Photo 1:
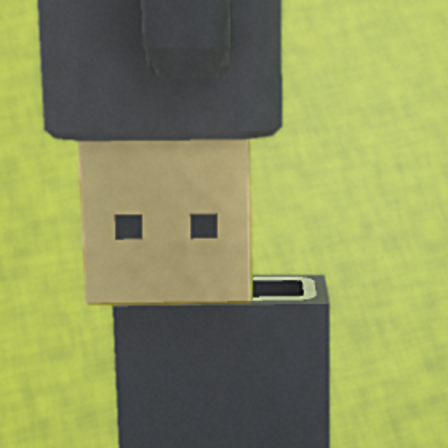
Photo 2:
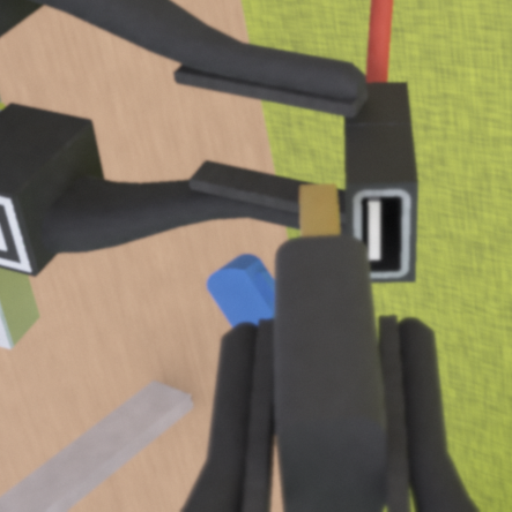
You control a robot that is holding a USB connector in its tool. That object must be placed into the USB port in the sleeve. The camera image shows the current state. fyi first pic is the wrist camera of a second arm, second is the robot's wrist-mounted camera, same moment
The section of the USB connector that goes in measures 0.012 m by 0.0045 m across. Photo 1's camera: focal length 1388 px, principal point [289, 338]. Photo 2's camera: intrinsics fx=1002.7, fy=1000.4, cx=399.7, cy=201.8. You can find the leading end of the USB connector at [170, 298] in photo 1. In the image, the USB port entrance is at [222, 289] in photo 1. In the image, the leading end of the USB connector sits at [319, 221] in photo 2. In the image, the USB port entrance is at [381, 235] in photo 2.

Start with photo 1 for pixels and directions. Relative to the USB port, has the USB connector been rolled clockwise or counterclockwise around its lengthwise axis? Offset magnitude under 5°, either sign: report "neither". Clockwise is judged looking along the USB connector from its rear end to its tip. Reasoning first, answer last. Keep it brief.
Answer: Across its tip, its midline runs from [88, 299] to [252, 297]
Matched to the USB port, that would run from [88, 299] to [252, 297]
So it's rolled about 0°
Answer: neither

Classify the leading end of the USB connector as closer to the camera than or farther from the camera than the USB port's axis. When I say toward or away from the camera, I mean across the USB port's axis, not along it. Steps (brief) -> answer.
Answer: Photo 1: tip at [170, 298], USB port at [222, 289]
Photo 2: tip at [319, 221], USB port at [381, 235]
Let g be the gap along the axis, d the offset away from photo 1's camera, and s the offset to the right in photo 1
s ≈ -4.0 mm
In photo 1 it looks -0.6 mm out along the axis: 0.97 g + 0.26 d = -0.6
In photo 2 it looks -7.5 mm across the axis (right is positive): 1.0 d = -7.5
Solving: g = 1.4 mm, d = -7.5 mm
Answer: closer

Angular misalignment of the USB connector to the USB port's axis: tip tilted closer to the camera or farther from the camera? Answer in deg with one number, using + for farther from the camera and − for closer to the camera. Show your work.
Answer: If it were straight, the USB connector would be seen about 75° from end-on
It's seen about 77° from end-on
Its rear end leans 77 - 75 = 2° farther from the camera, so its tip points closer to the camera
Answer: -2
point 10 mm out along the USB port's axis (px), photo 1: [220, 163]
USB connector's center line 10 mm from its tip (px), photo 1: [166, 161]
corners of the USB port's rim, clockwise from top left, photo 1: [144, 281], [302, 280], [304, 297], [139, 299]
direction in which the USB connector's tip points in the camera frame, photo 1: [0.01, 0.97, 0.25]
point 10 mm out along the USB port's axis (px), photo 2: [384, 288]
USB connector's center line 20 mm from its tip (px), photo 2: [325, 338]
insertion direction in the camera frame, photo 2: [-0.05, -0.61, 0.79]
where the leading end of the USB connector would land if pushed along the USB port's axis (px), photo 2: [319, 214]
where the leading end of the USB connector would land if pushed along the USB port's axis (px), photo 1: [171, 317]

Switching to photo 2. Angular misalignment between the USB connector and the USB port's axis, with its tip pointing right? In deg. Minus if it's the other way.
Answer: -3

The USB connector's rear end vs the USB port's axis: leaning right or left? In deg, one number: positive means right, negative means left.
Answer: 3

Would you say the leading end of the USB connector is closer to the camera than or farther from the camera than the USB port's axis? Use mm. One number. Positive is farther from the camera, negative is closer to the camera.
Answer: -3.6
